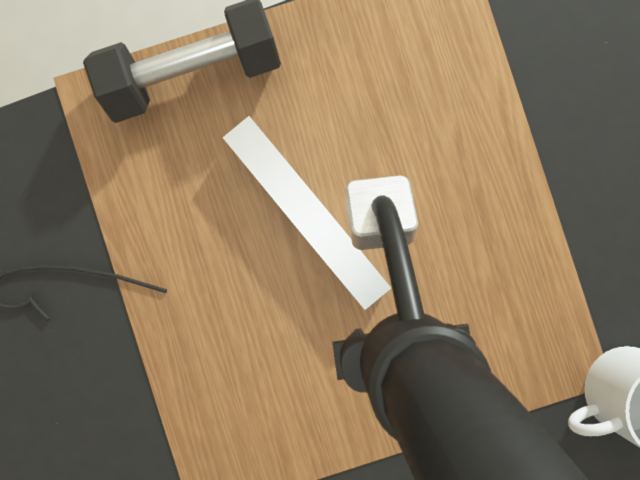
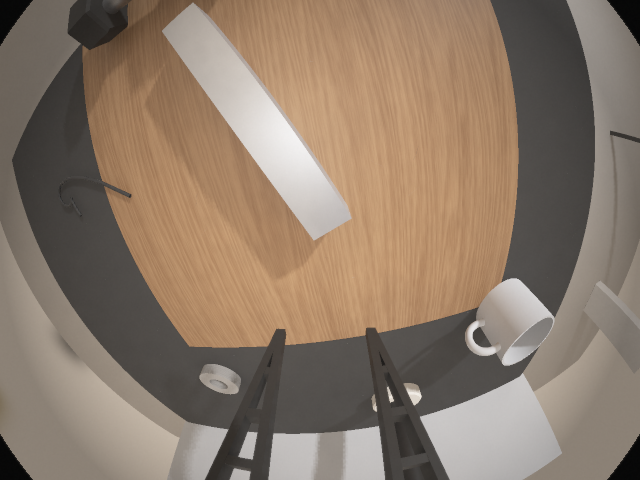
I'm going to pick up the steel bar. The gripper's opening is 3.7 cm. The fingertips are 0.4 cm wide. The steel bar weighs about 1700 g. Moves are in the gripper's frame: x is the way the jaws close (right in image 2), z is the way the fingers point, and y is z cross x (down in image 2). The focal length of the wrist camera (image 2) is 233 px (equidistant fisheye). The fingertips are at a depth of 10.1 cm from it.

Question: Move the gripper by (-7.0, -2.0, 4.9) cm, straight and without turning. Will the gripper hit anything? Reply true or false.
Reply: false

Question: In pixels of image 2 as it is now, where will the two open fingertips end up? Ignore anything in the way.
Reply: (190, 246) and (240, 245)

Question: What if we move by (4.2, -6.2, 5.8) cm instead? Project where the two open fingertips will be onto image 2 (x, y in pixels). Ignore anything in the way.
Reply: (364, 170) and (424, 172)

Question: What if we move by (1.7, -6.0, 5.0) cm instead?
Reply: (320, 177) and (388, 177)

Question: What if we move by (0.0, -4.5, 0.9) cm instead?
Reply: (276, 235) and (371, 234)

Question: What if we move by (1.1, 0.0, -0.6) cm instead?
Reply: (308, 342) and (390, 338)

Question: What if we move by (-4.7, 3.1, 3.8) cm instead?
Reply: (231, 316) and (282, 319)

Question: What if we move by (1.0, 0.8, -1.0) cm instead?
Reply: (306, 358) and (387, 355)

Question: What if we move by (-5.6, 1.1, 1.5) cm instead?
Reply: (201, 318) and (258, 323)

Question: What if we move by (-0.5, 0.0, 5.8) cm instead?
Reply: (289, 266) and (344, 265)
